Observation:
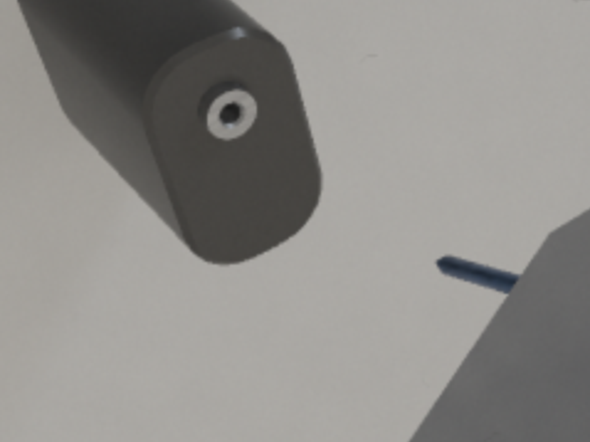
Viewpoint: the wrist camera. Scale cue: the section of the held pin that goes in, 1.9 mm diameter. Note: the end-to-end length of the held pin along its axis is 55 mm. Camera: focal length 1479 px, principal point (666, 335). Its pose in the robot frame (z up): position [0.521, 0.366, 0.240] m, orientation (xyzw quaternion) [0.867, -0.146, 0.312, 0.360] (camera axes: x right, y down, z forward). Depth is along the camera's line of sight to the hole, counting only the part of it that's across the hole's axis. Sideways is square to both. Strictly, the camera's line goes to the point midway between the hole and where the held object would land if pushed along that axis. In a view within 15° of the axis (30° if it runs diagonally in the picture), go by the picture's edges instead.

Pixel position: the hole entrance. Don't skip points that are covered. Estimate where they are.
(232, 114)
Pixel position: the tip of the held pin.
(436, 261)
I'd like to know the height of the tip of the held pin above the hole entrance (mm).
34.8 mm
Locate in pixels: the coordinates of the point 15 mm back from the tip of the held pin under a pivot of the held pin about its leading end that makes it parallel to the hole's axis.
(531, 347)
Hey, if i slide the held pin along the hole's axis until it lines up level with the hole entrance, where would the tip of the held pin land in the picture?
(253, 97)
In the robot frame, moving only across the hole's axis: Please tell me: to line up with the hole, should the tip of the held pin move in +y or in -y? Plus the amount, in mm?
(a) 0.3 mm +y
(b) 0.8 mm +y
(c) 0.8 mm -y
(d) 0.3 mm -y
c
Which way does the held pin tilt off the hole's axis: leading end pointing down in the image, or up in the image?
Down
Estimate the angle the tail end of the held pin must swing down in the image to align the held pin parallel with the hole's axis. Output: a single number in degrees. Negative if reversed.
10
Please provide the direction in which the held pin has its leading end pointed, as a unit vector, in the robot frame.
[0.04, -0.48, -0.88]
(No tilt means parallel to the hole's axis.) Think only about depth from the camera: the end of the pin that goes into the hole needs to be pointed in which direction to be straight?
Toward the camera
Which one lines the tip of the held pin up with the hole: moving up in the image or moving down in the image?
Down
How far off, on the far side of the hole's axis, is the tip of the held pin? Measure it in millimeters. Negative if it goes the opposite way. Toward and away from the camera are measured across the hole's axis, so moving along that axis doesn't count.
0.5
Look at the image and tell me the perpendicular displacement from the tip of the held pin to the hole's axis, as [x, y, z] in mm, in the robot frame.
[-2.8, -0.8, 0.0]
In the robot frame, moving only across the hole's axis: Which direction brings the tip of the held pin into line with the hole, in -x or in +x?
-x
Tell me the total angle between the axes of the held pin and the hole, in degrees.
29°
